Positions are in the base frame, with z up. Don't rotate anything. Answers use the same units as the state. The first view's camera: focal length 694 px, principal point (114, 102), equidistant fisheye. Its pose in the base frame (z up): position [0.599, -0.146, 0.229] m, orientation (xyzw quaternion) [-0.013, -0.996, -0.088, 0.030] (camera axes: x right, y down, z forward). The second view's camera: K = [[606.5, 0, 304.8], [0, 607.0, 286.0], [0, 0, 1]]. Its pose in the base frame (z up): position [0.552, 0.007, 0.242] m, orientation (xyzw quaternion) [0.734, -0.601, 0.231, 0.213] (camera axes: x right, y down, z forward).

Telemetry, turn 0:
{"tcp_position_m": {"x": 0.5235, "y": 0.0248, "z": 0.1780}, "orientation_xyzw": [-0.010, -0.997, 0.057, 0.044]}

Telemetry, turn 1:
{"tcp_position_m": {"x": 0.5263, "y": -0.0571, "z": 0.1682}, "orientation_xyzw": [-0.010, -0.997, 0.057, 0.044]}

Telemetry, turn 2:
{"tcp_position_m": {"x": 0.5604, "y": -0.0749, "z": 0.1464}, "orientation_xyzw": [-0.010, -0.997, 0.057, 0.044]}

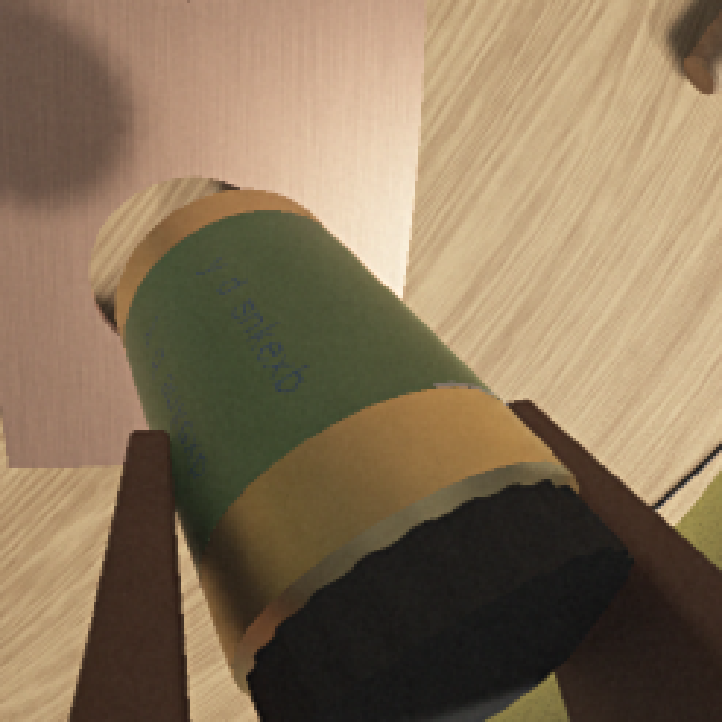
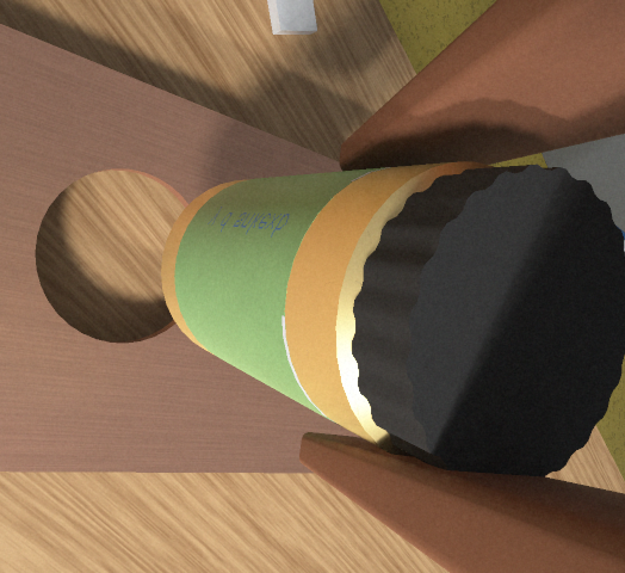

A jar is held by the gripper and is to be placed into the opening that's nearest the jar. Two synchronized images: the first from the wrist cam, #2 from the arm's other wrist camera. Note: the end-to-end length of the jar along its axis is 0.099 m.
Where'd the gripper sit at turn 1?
{"x": 0.5263, "y": -0.0571, "z": 0.1682}
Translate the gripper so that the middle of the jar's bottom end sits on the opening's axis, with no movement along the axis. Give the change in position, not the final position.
{"x": 0.0004, "y": 0.0166, "z": 0.0000}
